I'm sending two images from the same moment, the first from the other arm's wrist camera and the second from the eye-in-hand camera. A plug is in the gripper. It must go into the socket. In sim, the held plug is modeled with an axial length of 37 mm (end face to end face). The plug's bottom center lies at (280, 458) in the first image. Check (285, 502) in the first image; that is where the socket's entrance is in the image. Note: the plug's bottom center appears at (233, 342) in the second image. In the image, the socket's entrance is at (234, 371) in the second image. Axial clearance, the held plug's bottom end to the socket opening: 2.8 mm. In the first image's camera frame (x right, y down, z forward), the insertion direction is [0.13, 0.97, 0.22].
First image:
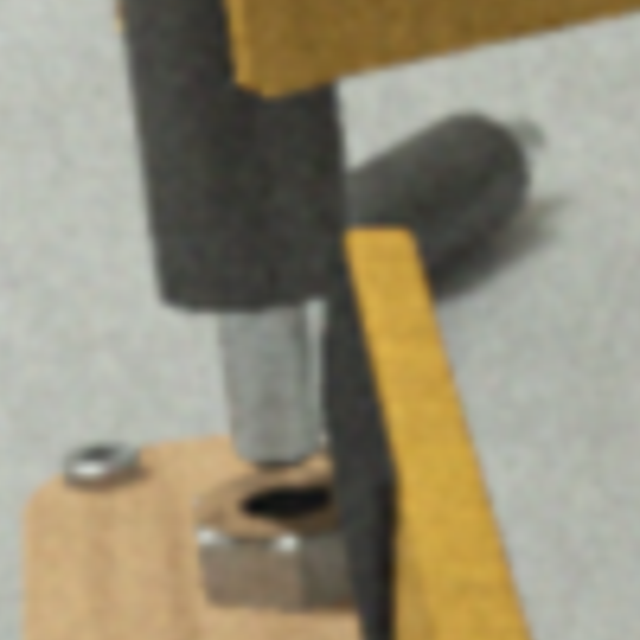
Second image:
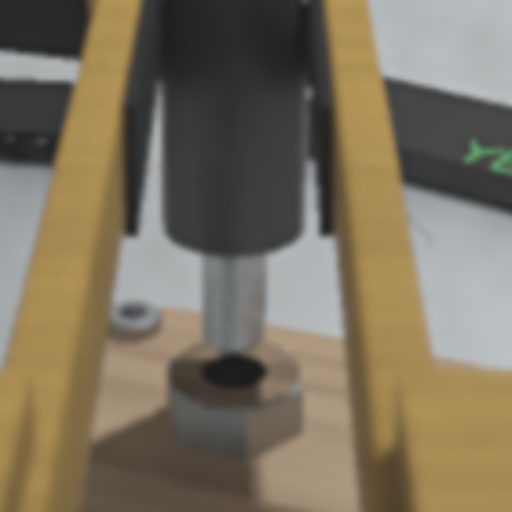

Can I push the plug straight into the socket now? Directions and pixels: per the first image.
Yes. It's lined up and straight, so push it straight in.

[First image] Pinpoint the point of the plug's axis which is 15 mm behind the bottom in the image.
(250, 216)

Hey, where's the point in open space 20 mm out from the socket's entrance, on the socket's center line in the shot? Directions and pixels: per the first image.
(246, 179)

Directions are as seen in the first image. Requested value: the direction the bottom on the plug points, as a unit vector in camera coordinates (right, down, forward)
[0.13, 0.97, 0.21]

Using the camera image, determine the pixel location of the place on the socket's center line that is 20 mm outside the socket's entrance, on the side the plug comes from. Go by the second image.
(233, 155)

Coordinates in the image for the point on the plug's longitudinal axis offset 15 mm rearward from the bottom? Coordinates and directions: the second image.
(233, 180)

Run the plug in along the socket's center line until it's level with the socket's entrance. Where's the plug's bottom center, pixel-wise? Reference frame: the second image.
(233, 371)

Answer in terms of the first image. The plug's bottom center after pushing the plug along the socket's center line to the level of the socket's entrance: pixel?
(286, 502)

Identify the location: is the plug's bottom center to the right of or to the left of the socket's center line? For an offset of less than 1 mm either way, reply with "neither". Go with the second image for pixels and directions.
neither
